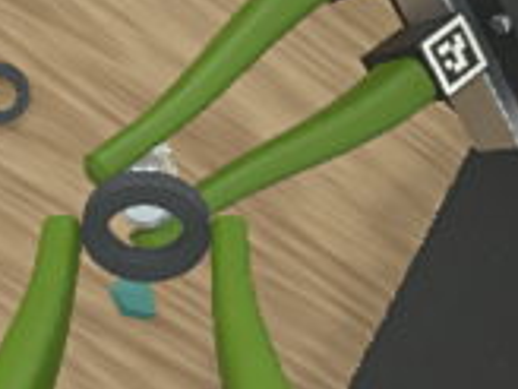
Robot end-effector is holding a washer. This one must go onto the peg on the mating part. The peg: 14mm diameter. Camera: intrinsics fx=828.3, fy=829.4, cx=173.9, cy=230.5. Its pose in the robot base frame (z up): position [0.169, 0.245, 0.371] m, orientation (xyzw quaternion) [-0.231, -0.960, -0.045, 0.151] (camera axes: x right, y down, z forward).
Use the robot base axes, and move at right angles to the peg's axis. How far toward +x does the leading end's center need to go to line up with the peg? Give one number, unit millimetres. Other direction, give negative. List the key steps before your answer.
Move to the right ≈ 0.2 mm, along [-0.87, 0.42, 0.25]
Move toward the bottom of the picture ≈ -1.6 mm, along [0.38, 0.90, -0.22]
x: 0.2 × -0.87 + -1.6 × 0.38 = -0.8 mm
Answer: -0.8
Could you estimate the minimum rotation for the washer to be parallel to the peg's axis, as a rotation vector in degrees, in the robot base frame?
[22, -16, -6]
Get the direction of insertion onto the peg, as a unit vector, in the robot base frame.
[-0.31, -0.10, -0.94]
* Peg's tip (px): (145, 200)
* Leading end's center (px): (146, 220)
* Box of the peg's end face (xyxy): [123, 178, 167, 221]
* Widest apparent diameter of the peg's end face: 45 px
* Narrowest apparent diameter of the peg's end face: 44 px
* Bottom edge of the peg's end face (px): (145, 222)
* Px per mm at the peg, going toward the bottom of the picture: 4.4
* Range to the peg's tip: 18.5 cm
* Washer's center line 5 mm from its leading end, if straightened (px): (147, 225)
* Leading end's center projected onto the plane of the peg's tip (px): (144, 207)
